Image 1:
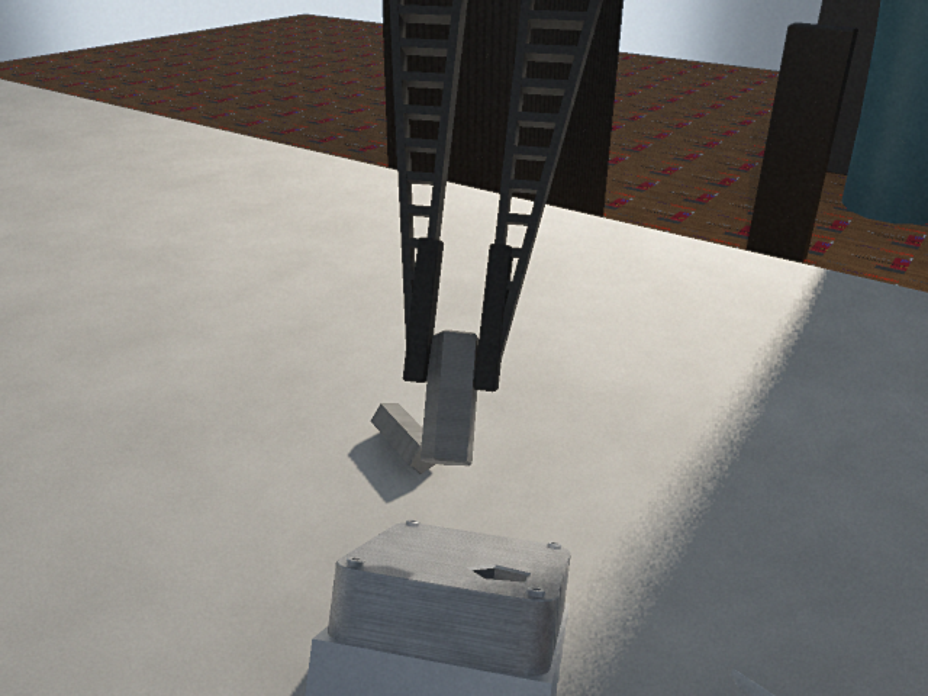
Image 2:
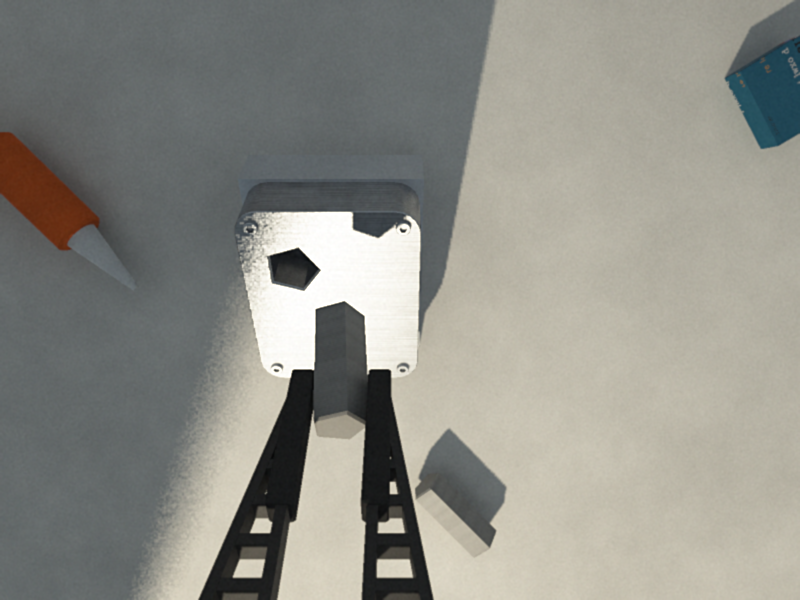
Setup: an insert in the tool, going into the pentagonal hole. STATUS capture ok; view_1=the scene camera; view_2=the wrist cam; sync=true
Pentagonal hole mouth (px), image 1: (500, 573)
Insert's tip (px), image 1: (447, 463)
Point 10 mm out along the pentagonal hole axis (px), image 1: (505, 535)
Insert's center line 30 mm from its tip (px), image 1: (455, 352)
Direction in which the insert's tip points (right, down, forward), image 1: [-0.08, 0.97, -0.22]
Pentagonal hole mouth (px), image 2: (292, 270)
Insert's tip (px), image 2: (338, 315)
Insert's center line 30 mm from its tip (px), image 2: (339, 410)
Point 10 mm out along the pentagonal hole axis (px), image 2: (288, 289)
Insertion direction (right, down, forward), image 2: [0.00, -0.63, 0.77]
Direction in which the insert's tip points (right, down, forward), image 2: [-0.08, -0.77, 0.64]
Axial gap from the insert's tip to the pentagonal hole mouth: 27.2 mm
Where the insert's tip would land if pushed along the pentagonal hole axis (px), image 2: (345, 259)
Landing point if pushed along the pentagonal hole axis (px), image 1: (434, 566)
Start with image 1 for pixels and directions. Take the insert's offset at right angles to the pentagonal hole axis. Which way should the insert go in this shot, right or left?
It should go right.
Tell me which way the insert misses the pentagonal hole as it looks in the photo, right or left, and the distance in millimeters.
Left, 17.5 millimeters
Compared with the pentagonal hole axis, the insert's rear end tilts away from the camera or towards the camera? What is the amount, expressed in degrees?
Away, 11 degrees
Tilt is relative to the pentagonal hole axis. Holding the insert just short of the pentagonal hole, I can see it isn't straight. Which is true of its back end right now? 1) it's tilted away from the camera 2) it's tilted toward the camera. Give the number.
1
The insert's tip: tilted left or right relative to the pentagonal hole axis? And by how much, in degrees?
Right, 3 degrees
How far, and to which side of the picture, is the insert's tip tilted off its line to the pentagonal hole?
3° to the right
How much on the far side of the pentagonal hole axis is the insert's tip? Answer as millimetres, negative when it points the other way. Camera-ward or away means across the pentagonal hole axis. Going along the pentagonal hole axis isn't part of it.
-1.7
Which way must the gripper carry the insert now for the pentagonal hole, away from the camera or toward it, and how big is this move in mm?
Away from the camera, 1.7 mm.
